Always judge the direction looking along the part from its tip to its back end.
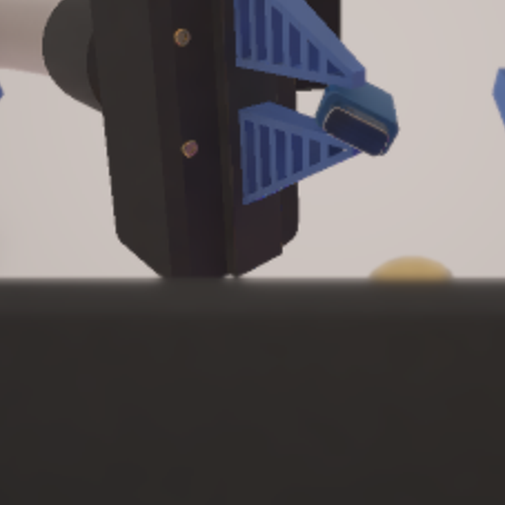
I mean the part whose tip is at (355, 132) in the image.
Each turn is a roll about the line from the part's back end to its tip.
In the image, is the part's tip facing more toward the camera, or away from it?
Toward
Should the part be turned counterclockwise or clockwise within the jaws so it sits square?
Counterclockwise
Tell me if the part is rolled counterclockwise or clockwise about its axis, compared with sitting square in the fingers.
Clockwise
